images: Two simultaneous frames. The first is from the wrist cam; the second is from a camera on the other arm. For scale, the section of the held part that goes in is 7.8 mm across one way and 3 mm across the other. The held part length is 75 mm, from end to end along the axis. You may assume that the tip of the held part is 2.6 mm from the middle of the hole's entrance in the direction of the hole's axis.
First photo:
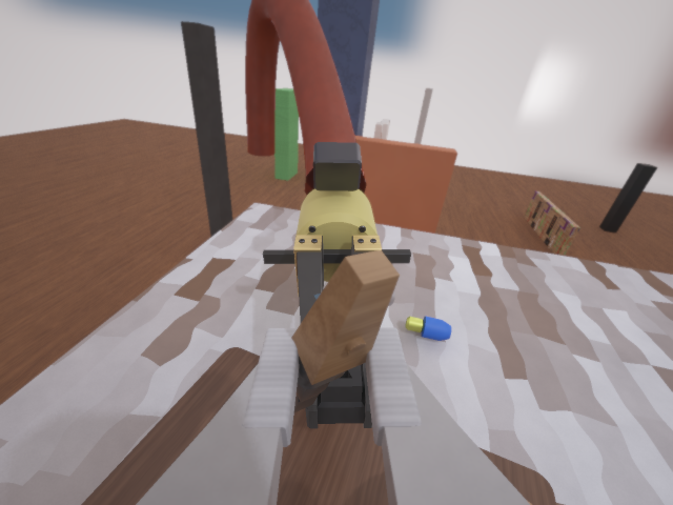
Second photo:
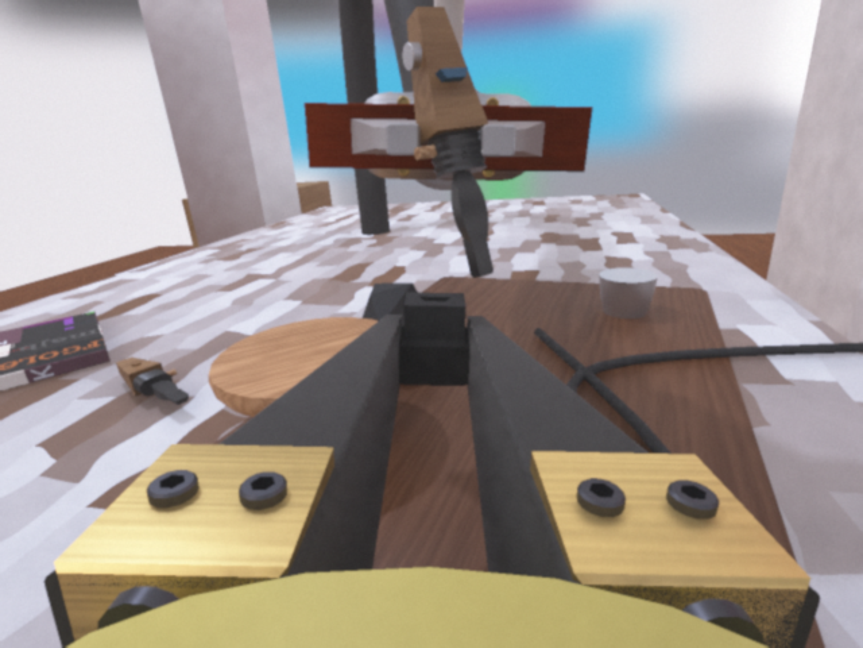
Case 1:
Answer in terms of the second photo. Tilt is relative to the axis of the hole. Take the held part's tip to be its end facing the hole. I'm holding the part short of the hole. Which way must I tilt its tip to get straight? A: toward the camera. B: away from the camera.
B

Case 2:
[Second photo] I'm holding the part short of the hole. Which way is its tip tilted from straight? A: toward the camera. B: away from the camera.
A

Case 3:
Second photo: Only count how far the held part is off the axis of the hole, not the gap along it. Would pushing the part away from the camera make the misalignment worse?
Yes

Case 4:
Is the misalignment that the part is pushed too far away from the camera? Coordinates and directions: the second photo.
Yes

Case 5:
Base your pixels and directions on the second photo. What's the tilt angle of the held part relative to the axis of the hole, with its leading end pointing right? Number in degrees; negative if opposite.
15

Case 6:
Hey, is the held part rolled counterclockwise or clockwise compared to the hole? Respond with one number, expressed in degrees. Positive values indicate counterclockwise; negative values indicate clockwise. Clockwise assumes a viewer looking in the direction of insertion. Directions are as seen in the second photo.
29
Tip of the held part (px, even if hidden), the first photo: x=300, y=405
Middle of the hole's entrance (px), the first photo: x=341, y=374
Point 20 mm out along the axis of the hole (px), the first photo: x=341, y=338
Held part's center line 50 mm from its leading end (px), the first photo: x=338, y=333
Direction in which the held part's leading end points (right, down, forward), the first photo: [-0.26, 0.70, 0.67]
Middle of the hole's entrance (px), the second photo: x=435, y=299
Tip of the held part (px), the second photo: x=484, y=275
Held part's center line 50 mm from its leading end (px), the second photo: x=446, y=105
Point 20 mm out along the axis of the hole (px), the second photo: x=436, y=225
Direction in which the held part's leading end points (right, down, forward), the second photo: [0.24, 0.96, 0.14]
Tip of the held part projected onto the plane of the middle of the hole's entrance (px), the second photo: x=484, y=283
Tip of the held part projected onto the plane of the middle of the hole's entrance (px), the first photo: x=301, y=410
